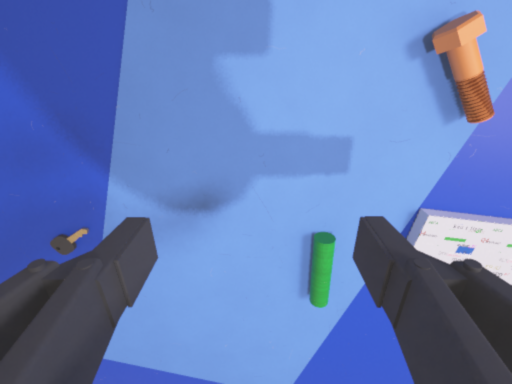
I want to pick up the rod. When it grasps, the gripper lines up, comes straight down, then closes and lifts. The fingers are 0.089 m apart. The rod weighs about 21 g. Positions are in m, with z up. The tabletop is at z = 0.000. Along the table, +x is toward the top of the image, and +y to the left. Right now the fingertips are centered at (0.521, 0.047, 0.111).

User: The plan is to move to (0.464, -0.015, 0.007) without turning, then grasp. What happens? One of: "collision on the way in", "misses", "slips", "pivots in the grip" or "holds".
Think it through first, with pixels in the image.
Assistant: Open fingertips: (275, 222) and (374, 221)
Their height above the table: 0.007 m
Way in: clear.
Between the pads: nothing. They close 0.004 m to the side of it.
Answer: misses

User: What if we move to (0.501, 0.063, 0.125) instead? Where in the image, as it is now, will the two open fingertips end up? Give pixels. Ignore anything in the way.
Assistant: (112, 295) and (320, 296)

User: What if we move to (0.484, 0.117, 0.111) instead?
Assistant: (30, 297) and (204, 297)

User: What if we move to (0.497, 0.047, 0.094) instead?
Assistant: (173, 255) and (337, 255)

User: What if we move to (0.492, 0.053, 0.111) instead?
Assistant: (152, 287) and (332, 287)

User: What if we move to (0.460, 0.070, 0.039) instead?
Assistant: (171, 247) and (283, 247)

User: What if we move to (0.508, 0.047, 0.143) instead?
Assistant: (128, 322) and (380, 323)

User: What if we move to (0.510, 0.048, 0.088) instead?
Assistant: (171, 230) and (335, 229)
